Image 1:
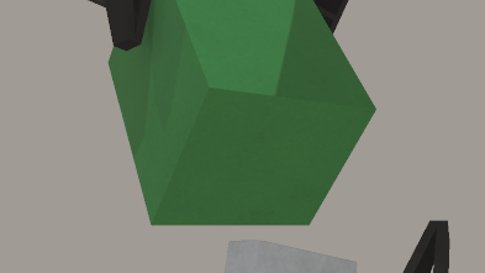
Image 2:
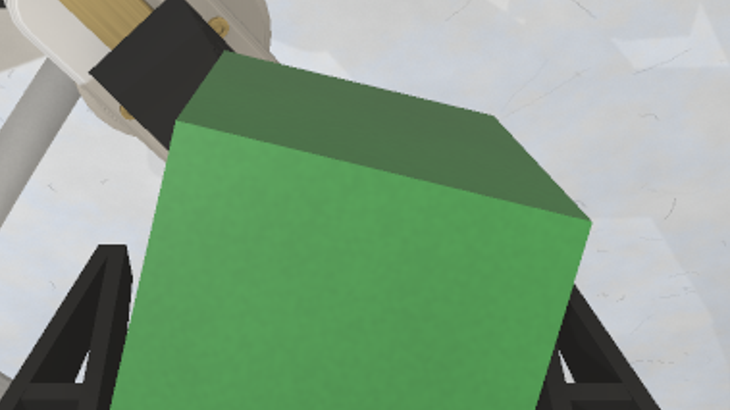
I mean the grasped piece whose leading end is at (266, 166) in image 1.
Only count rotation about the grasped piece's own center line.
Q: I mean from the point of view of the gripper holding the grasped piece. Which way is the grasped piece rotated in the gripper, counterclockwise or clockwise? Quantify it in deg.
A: 15 degrees clockwise
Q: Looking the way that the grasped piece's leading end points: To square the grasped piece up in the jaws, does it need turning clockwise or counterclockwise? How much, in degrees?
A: 15 degrees counterclockwise
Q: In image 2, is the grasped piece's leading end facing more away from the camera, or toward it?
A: away
